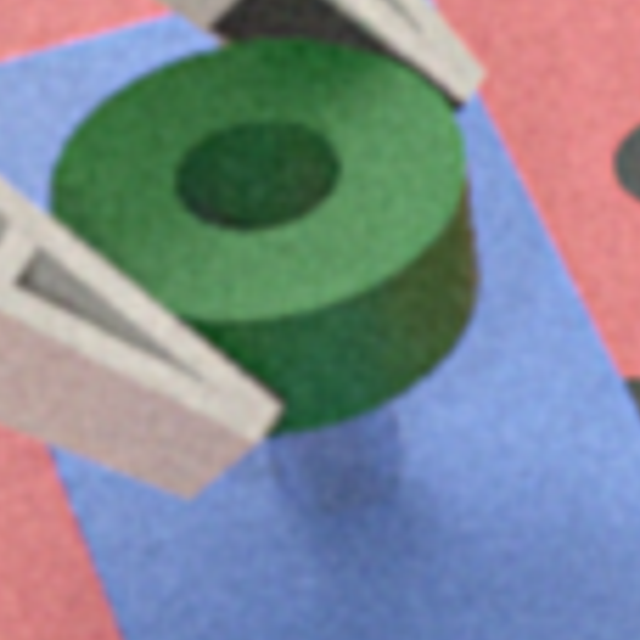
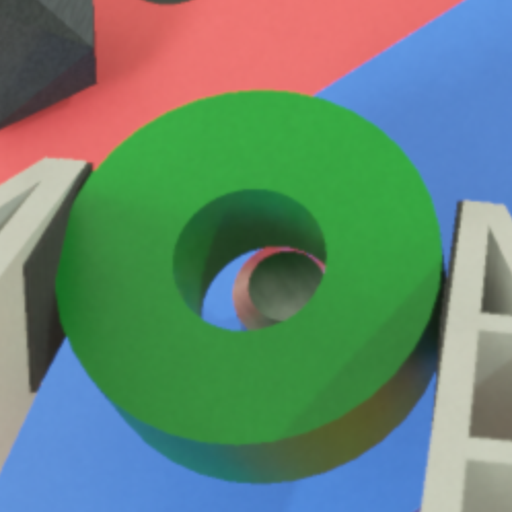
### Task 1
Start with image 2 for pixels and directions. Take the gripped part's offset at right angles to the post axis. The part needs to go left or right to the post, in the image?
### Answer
Right
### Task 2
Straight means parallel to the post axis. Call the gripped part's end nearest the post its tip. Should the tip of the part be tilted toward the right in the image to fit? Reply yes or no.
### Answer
no
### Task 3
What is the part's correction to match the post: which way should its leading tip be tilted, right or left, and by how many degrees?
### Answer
Left, 3 degrees
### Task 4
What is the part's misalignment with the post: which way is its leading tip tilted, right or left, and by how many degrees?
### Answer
Right, 3 degrees
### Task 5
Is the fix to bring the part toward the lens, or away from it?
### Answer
Away from the lens, 3.9 mm.
